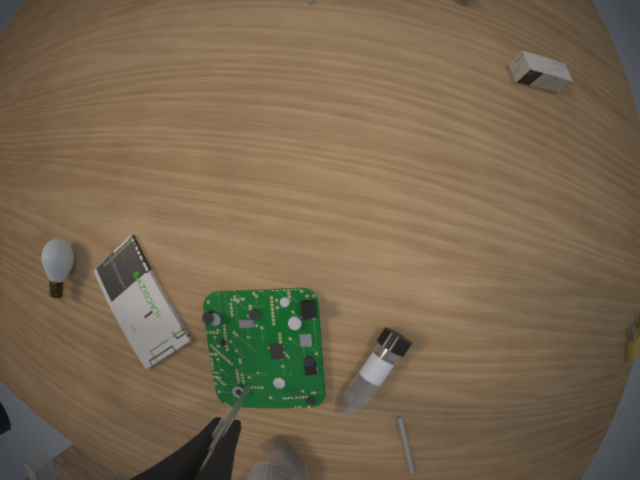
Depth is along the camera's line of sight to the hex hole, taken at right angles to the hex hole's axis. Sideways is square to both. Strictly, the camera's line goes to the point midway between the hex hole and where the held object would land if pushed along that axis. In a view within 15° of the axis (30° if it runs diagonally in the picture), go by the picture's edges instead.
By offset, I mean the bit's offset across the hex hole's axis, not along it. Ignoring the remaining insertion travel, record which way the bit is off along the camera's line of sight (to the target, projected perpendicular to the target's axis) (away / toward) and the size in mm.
Toward, 11.5 mm

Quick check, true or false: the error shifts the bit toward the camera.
True

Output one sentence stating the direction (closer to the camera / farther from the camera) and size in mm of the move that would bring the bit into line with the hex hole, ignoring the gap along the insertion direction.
Move it 11.5 mm farther from the camera.

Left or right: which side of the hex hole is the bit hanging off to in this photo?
right

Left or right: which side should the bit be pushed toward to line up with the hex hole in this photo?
left

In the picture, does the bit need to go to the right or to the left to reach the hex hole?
It needs to go to the left.
